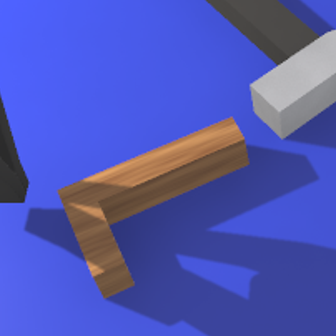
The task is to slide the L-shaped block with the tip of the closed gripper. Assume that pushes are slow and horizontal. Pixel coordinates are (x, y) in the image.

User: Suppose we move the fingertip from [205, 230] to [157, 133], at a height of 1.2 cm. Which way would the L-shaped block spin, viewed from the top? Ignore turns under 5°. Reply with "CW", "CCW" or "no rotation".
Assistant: CCW
